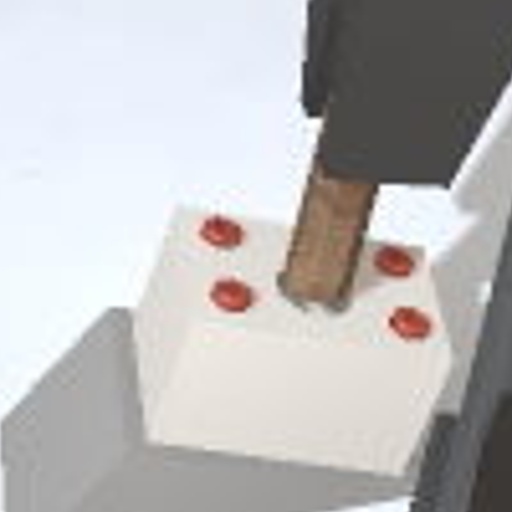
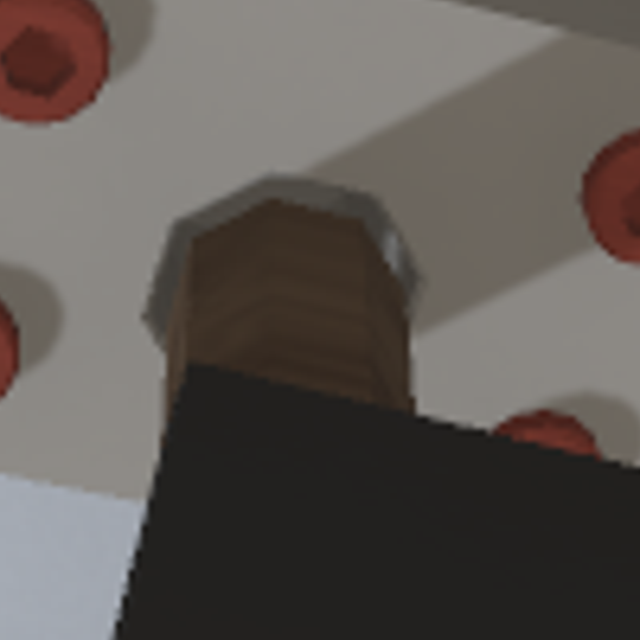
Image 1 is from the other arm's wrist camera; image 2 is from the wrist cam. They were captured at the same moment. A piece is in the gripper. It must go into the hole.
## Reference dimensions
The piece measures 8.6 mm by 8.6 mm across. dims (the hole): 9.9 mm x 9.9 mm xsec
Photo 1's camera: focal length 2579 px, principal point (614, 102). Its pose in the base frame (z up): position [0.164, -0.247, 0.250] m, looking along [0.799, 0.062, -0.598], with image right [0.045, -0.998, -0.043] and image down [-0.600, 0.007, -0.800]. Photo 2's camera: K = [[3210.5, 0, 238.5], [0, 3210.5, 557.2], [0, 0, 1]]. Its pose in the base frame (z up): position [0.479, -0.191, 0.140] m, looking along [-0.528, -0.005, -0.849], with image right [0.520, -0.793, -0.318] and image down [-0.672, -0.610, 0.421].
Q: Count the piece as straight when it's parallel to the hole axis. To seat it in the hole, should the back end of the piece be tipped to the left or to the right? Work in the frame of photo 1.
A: right
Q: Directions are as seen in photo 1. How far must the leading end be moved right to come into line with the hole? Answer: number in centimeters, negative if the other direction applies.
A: 0.02
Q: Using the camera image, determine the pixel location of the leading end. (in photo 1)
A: (315, 284)
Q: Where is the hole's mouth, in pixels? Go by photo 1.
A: (315, 289)
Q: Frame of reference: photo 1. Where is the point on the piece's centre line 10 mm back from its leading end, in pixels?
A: (331, 225)
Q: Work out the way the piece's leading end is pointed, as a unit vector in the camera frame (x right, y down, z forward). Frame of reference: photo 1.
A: [-0.27, 0.82, 0.51]
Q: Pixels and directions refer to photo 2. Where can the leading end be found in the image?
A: (286, 299)
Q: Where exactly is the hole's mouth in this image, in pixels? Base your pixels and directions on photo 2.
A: (284, 299)
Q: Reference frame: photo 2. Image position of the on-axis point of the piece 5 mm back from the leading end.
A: (287, 359)
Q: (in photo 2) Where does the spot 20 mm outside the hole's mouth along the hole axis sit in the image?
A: (344, 584)
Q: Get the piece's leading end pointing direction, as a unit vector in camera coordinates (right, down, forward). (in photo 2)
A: [0.01, -0.52, 0.85]
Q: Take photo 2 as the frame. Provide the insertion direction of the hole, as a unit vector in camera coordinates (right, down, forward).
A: [-0.09, -0.55, 0.83]
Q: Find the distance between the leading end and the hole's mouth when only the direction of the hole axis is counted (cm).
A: 0.06
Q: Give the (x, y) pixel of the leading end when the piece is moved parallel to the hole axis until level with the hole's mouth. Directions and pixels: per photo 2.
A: (285, 292)
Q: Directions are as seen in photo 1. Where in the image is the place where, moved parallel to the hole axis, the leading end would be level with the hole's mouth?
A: (314, 288)
